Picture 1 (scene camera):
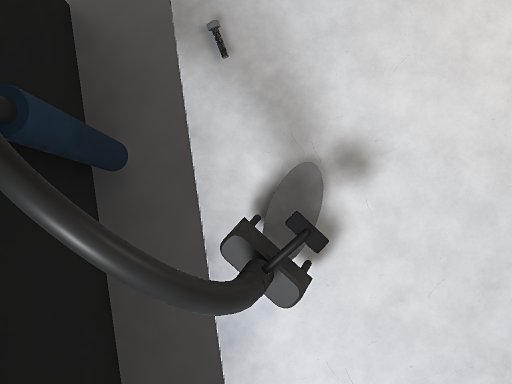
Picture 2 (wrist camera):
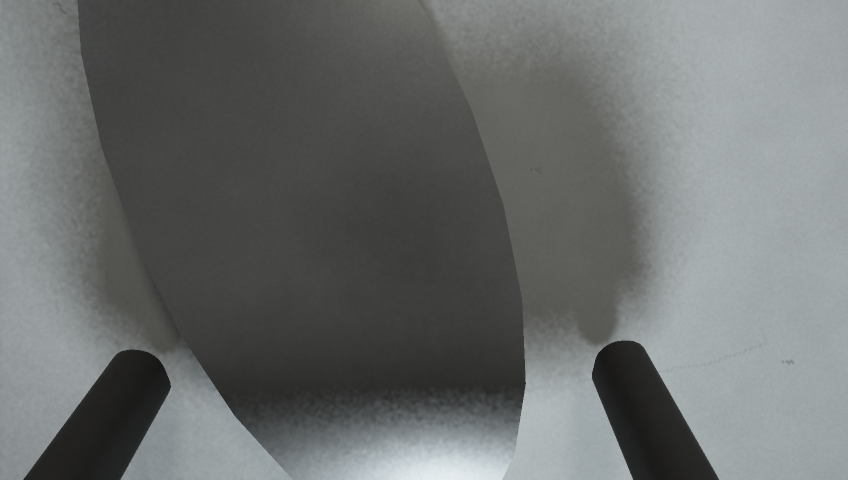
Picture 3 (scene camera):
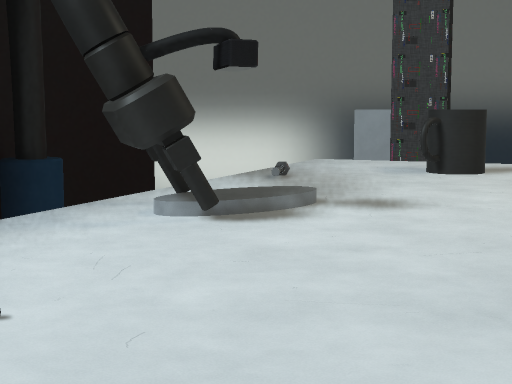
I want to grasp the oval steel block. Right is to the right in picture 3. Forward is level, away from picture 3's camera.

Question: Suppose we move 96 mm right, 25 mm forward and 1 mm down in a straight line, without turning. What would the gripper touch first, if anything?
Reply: The oval steel block
